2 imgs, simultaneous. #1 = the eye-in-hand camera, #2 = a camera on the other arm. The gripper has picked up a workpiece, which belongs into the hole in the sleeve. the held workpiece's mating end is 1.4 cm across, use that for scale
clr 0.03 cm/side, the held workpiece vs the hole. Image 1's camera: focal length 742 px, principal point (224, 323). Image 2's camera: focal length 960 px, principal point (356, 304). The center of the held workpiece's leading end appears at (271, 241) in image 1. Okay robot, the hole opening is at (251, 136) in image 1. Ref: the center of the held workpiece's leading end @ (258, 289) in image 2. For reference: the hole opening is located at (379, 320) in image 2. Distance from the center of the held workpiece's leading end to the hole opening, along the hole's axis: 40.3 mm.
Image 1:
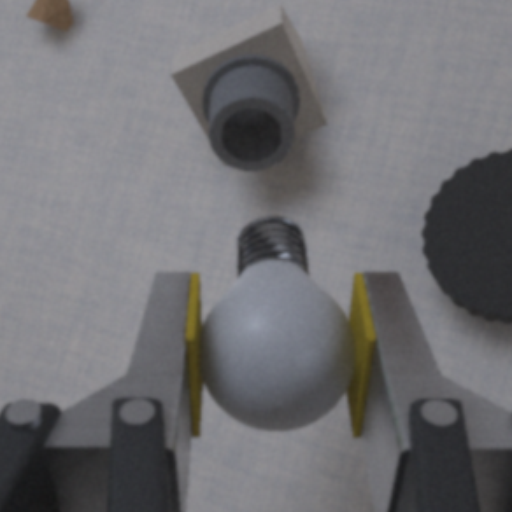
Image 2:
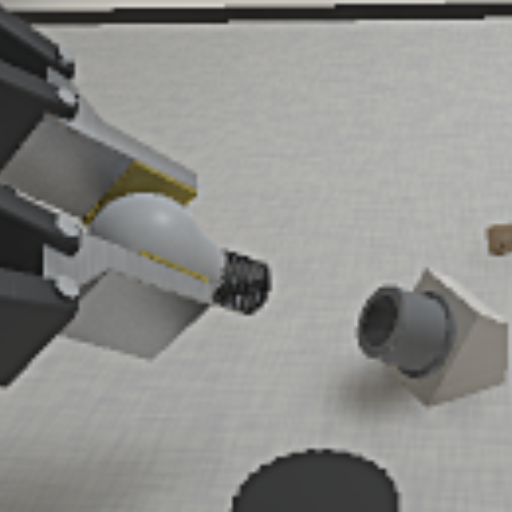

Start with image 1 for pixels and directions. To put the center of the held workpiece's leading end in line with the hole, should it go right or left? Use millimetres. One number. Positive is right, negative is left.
-3.7
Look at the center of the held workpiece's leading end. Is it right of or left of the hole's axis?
Right
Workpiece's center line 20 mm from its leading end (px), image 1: (274, 310)
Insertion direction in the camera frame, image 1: [0.02, -0.72, 0.70]
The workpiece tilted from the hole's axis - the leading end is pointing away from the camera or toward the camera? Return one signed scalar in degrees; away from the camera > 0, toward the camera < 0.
0
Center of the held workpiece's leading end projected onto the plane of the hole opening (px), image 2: (383, 330)
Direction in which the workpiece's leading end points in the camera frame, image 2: [0.78, 0.27, 0.57]
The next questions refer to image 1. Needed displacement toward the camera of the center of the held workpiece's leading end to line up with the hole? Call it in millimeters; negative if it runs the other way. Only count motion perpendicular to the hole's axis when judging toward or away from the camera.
-0.3
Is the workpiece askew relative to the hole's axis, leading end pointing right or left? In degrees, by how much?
0°
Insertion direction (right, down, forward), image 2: [0.78, 0.26, 0.56]
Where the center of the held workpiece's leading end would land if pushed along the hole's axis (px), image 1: (267, 134)
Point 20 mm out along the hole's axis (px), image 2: (320, 301)
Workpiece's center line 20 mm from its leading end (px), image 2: (186, 266)
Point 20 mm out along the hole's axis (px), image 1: (252, 184)
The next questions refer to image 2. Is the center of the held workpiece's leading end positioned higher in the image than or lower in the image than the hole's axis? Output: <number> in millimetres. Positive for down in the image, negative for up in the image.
2.2
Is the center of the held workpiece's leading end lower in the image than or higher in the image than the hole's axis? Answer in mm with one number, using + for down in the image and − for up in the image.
2.2
